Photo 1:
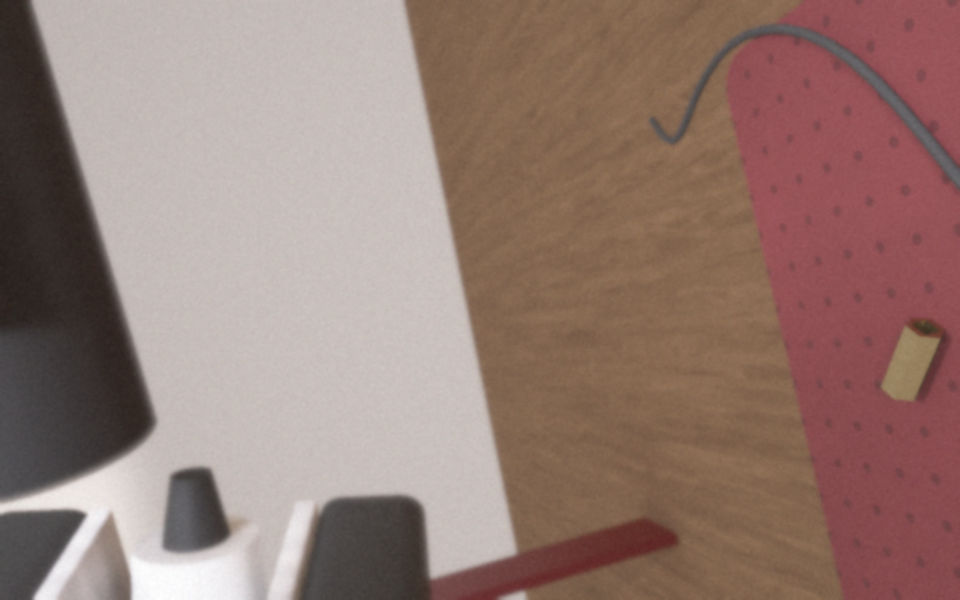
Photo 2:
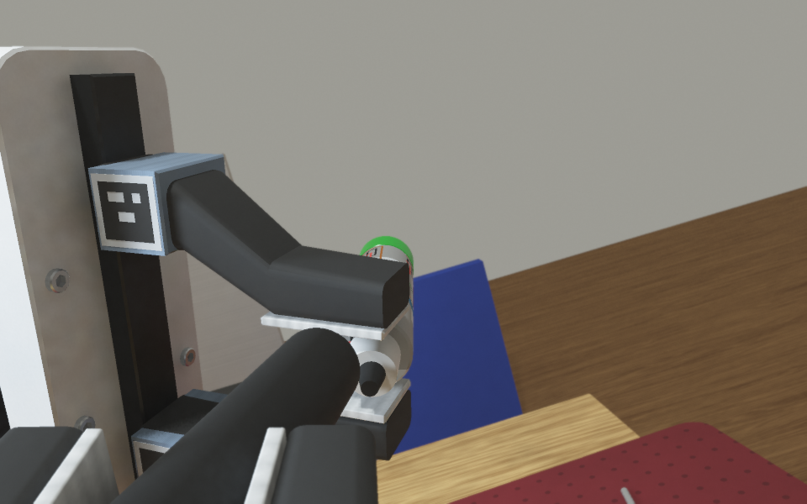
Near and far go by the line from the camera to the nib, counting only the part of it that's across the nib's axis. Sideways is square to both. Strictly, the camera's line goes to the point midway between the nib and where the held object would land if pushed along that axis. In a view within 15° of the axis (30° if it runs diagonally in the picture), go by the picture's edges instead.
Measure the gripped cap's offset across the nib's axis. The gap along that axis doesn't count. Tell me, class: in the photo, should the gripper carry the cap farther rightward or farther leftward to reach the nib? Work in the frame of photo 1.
It should carry it farther rightward.
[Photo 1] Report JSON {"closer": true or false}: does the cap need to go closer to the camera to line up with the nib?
{"closer": false}
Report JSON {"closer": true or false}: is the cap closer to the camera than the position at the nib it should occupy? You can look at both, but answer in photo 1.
{"closer": true}
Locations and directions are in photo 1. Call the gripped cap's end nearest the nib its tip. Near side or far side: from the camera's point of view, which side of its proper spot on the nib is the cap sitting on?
Near side
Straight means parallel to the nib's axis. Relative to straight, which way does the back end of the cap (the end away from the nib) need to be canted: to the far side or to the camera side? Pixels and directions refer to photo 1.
Far side
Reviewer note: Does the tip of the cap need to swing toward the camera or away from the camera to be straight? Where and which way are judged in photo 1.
The tip needs to swing 3° toward the camera.
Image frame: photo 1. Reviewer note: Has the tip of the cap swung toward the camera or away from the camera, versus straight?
The tip has swung 3° away from the camera.
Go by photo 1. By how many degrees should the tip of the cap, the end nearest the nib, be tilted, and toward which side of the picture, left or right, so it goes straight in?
10° to the left
